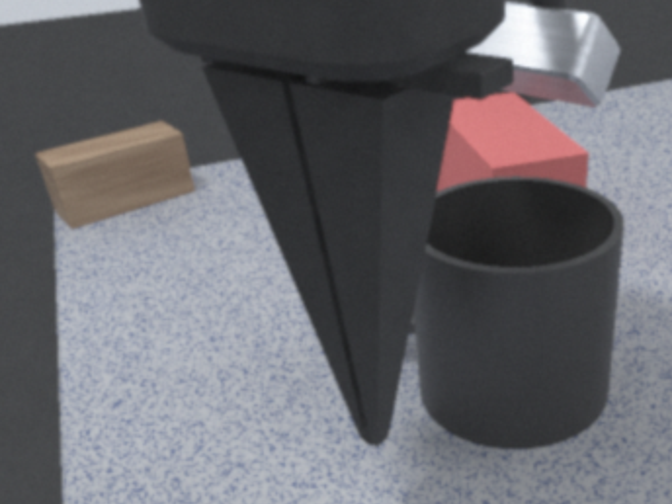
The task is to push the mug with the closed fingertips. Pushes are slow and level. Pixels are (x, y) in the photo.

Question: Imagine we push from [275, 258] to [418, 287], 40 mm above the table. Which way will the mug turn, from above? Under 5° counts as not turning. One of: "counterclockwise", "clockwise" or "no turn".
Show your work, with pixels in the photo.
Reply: In the photo, it goes mostly right.
The center of mass is at [500, 318]. Projected to the push's height, it's at [500, 304].
The push's line passes through the center of mass.
Pushing right, through the center of mass, slides it with almost no turn.
Answer: no turn
